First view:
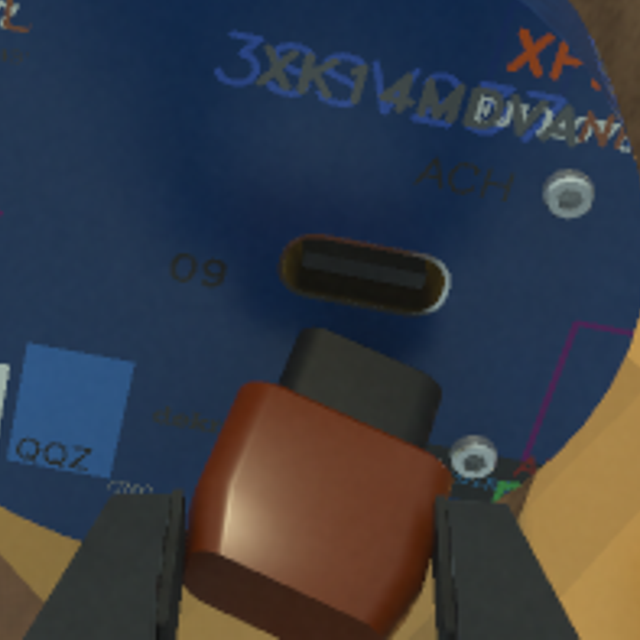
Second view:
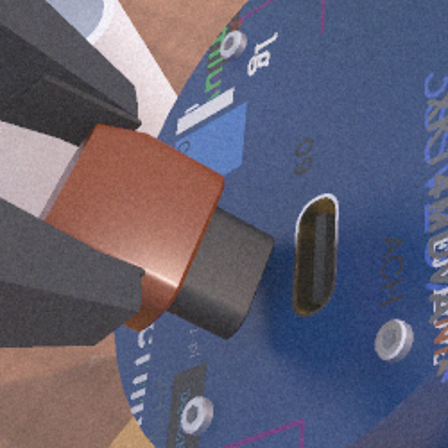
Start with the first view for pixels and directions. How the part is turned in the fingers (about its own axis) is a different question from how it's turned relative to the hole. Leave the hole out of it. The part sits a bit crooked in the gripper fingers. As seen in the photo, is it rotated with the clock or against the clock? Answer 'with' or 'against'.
with
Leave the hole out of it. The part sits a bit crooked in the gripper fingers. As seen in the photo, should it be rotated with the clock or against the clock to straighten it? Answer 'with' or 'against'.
against
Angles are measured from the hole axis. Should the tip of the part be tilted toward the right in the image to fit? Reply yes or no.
no
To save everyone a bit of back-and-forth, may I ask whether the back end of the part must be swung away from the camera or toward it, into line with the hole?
Toward
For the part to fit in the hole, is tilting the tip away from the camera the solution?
Yes
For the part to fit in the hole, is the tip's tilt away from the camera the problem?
No
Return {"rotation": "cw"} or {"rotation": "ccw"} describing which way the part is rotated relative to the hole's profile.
{"rotation": "cw"}
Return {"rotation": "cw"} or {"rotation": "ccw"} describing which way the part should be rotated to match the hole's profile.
{"rotation": "ccw"}
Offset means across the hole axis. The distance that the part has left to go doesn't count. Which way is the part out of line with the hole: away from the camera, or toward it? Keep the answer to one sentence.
It is out of line away from the camera.
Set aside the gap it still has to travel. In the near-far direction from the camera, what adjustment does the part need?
Move it nearer the camera.
